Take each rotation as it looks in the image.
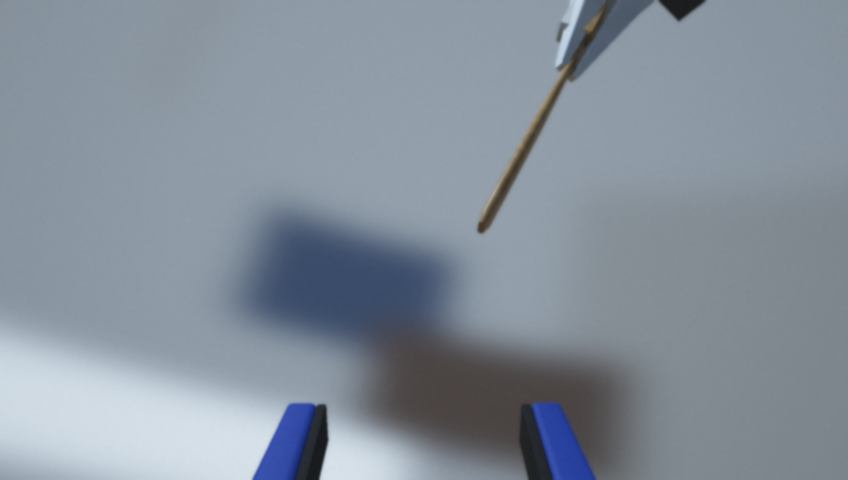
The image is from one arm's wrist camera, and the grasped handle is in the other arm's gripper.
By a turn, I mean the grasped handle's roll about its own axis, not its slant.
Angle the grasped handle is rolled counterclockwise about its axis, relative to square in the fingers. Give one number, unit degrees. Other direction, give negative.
30

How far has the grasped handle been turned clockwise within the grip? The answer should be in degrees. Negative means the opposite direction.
-30
